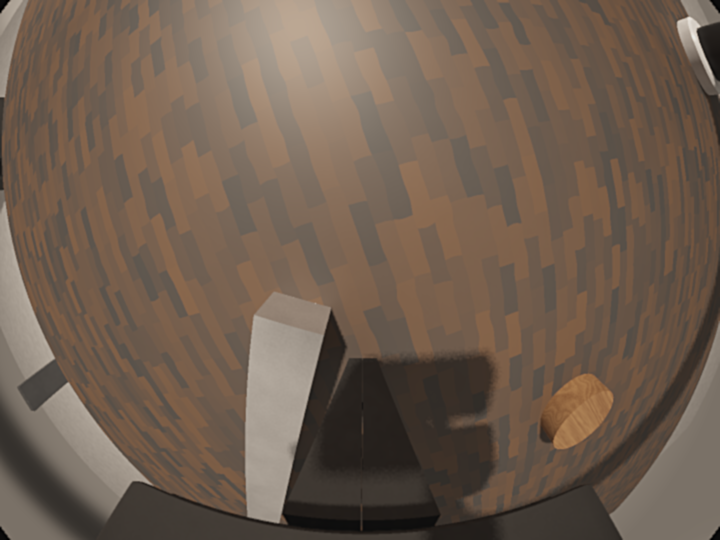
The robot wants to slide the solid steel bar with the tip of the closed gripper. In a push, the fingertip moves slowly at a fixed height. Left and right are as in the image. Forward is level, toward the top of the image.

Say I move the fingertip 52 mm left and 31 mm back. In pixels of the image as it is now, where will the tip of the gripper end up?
(271, 407)

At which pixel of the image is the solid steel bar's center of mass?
(271, 459)

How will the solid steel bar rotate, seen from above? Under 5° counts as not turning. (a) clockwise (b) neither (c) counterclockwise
c
